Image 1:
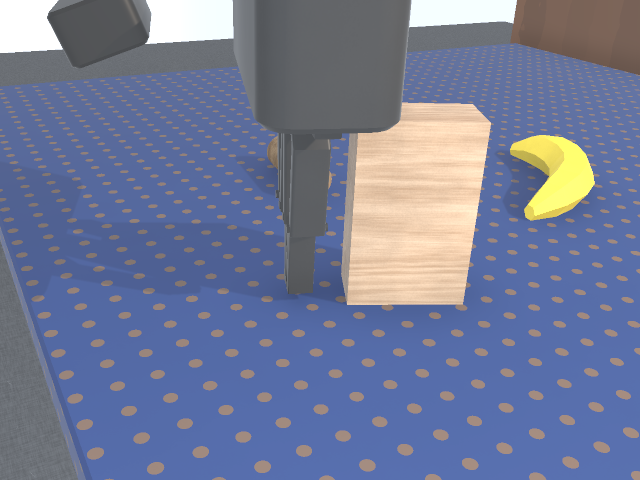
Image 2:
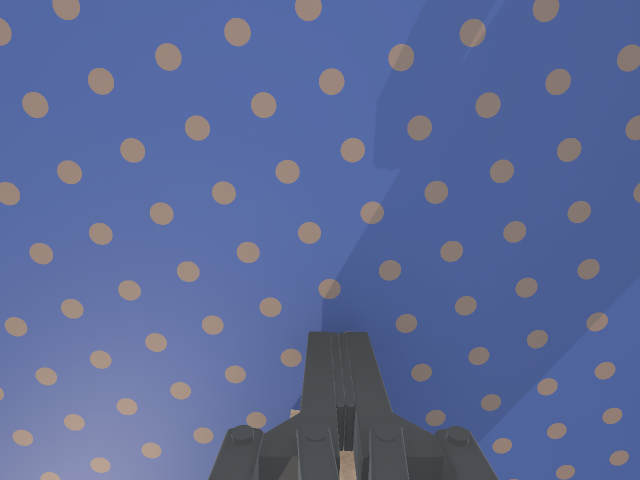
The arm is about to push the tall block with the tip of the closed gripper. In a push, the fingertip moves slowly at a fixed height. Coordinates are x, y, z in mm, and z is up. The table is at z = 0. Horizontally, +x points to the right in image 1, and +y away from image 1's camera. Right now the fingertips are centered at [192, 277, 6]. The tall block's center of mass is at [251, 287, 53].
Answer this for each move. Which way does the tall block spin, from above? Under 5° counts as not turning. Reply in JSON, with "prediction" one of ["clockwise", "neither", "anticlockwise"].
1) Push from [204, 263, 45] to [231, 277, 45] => {"prediction": "neither"}
